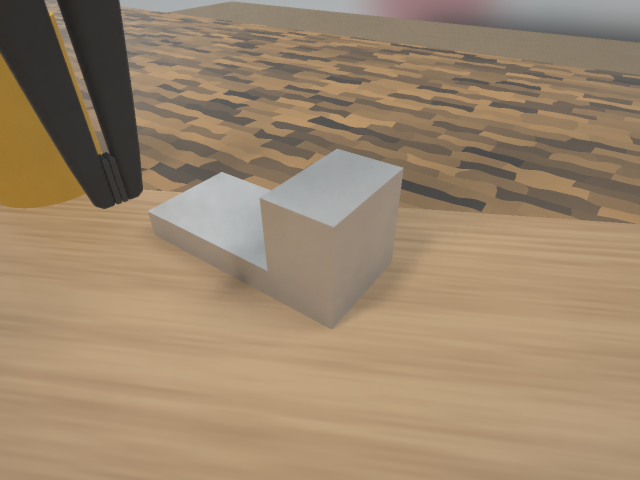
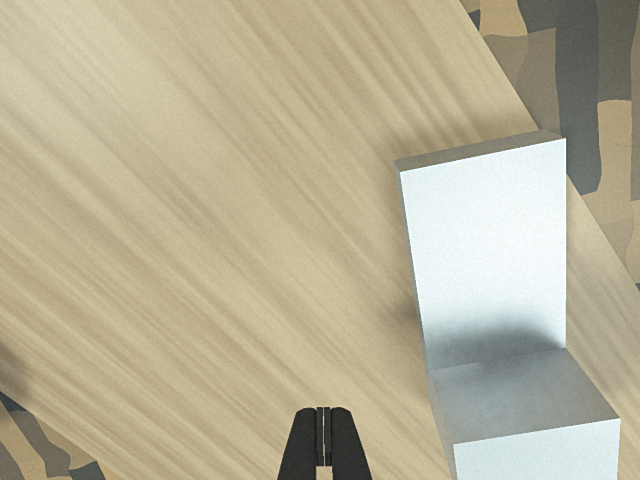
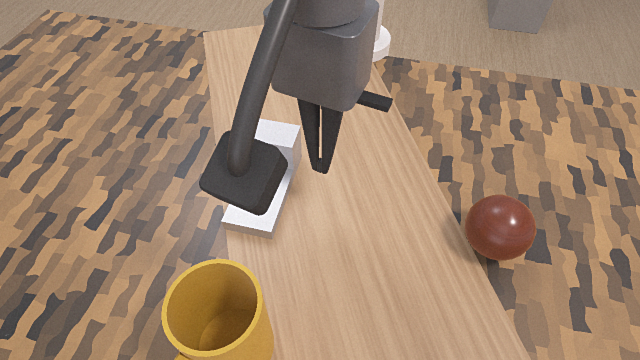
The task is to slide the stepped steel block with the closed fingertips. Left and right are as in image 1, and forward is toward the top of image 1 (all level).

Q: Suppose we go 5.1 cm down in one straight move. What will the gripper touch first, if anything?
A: Nothing
